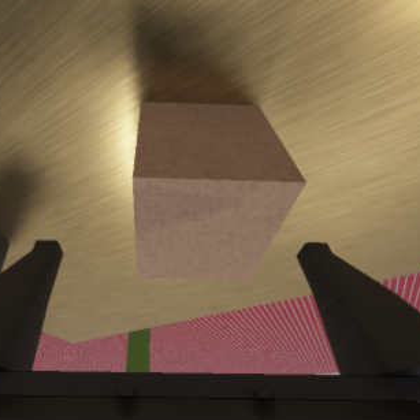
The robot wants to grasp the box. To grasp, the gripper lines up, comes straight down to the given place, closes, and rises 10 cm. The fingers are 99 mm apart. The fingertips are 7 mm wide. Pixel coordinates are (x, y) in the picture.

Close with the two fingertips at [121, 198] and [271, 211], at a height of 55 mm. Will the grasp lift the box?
Yes.
